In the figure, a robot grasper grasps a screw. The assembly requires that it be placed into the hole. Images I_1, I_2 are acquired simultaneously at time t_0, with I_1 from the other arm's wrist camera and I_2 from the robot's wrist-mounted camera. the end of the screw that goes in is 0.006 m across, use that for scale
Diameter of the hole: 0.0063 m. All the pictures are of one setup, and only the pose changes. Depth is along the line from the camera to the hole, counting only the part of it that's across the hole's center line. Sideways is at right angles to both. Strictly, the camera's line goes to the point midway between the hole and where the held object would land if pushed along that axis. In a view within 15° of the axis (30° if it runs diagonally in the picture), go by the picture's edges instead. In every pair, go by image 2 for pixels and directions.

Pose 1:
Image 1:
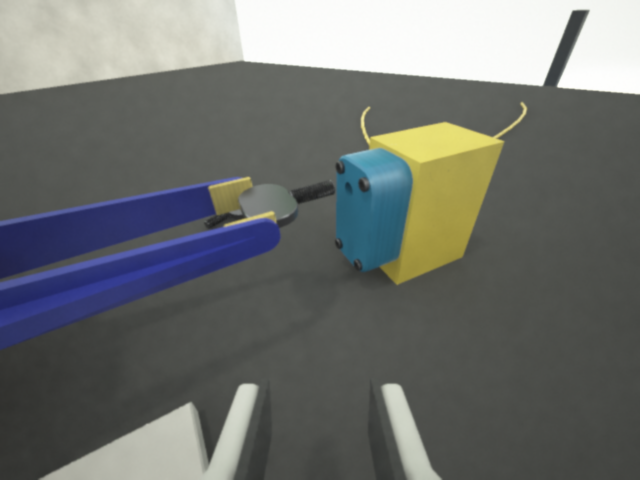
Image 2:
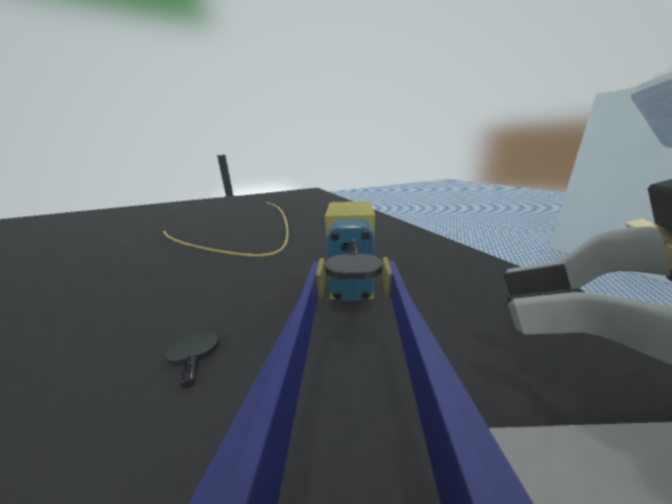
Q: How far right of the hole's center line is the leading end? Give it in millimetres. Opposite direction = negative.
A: 4.2
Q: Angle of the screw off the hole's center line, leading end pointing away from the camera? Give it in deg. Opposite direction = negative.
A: -1
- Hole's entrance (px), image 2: [345, 247]
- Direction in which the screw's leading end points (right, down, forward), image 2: [0.06, -0.40, 0.91]
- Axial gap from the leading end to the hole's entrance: 10.4 mm

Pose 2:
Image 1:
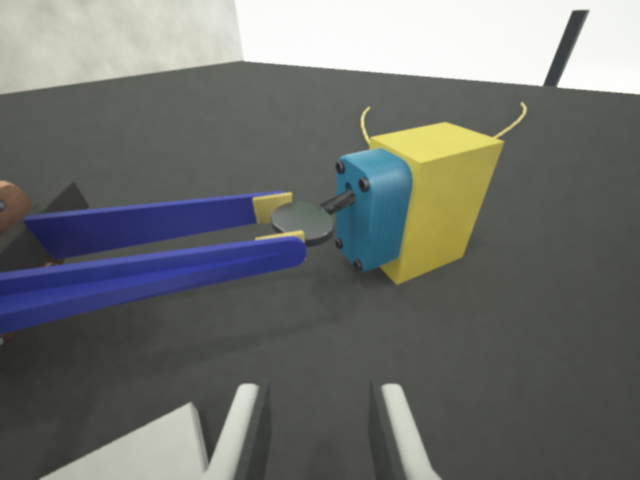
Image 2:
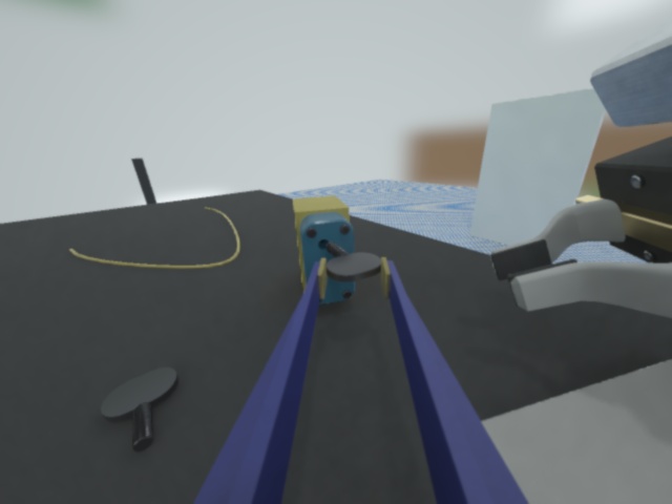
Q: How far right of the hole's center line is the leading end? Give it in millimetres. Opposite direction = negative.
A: 2.9
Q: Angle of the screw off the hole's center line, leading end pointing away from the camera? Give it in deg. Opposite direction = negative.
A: -7
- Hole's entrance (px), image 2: [323, 244]
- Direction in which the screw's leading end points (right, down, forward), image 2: [-0.44, -0.36, 0.83]
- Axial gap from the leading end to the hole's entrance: 0.9 mm

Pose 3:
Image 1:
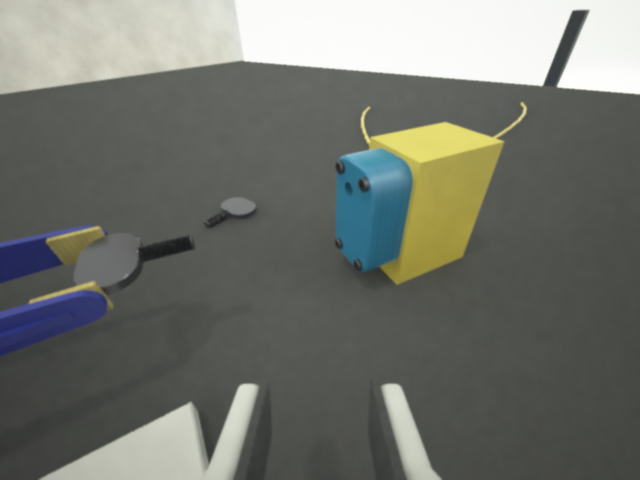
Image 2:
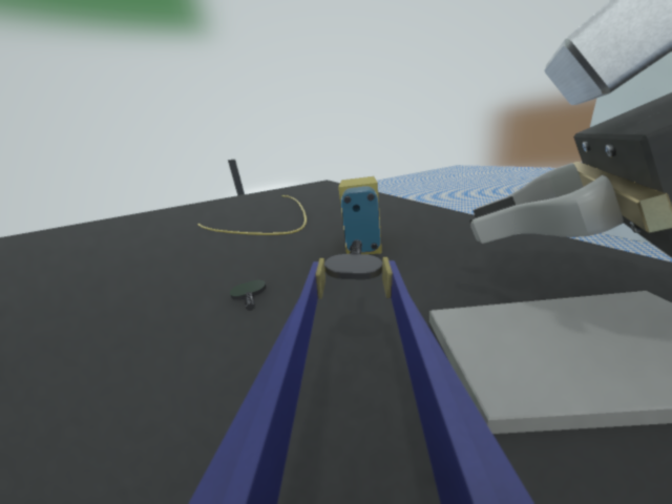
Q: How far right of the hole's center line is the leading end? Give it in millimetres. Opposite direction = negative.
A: 0.2
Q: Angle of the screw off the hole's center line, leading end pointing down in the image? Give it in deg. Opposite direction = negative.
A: 0
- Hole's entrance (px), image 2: [356, 208]
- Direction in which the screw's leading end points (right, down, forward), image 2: [0.14, -0.40, 0.90]
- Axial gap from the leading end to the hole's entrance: 64.4 mm

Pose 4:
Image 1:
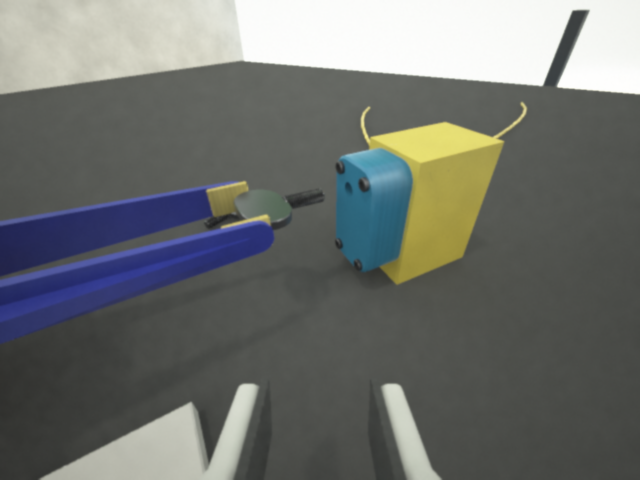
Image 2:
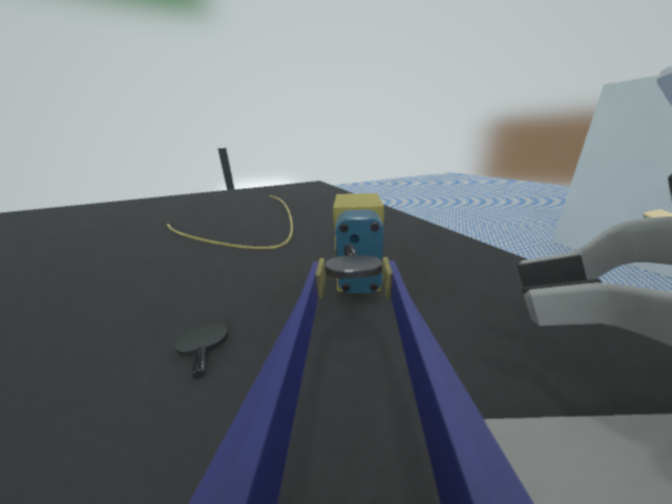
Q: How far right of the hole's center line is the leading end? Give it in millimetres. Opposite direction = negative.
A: -3.3
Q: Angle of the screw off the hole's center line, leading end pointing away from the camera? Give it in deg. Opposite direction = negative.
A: 5
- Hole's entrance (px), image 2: [354, 239]
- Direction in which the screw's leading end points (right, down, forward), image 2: [-0.03, -0.32, 0.95]
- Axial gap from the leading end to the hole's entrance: 11.4 mm
